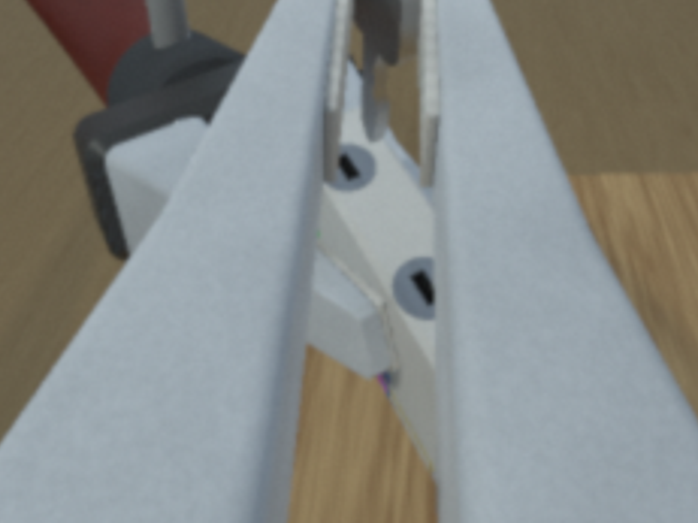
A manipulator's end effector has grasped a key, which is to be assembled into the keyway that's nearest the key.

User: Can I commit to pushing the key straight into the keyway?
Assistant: No. Move the key 5.2 mm to the left and 8.5 mm away from the viewer. Then push it straight in.
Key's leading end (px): [374, 137]
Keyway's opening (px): [347, 167]
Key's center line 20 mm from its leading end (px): [378, 57]
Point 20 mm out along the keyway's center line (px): [348, 98]
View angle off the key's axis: 42.0 deg
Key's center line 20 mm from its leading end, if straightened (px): [378, 59]
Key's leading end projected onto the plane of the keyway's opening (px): [371, 202]
